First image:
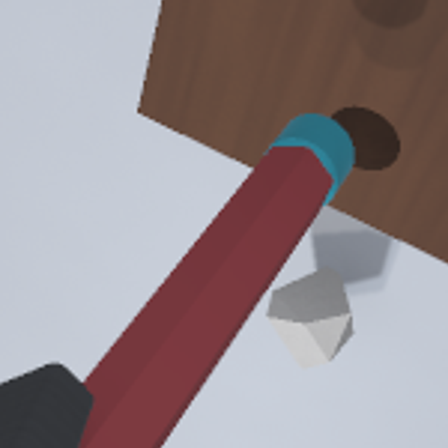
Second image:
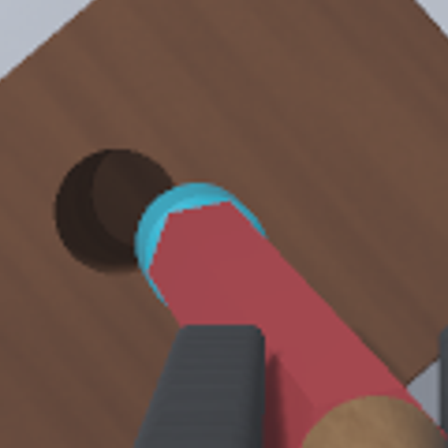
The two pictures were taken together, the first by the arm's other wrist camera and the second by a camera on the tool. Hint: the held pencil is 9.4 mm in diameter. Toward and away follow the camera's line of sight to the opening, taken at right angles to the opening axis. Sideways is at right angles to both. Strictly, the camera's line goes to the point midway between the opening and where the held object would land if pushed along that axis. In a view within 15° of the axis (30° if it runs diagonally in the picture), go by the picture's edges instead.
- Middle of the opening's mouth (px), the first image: [363, 139]
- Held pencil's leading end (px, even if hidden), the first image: [320, 145]
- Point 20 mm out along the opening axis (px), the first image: [316, 237]
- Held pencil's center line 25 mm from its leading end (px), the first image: [246, 246]
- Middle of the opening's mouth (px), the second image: [117, 211]
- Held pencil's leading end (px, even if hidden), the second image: [194, 241]
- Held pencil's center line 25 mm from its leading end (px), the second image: [238, 297]
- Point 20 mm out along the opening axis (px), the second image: [94, 226]
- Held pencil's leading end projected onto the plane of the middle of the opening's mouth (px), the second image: [202, 232]
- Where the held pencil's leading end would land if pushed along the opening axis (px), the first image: [347, 93]

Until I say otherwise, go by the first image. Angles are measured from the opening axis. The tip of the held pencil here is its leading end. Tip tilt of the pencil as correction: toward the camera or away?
As correction, the tip should be tilted 10° toward the camera.

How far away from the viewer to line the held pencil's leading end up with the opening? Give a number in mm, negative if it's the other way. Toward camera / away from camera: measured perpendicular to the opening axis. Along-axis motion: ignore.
6

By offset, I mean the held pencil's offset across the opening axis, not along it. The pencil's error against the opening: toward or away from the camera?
Toward

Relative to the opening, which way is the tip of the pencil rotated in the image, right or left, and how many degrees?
Right, 5 degrees

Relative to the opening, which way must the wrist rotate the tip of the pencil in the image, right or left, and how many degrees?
Left, 5 degrees
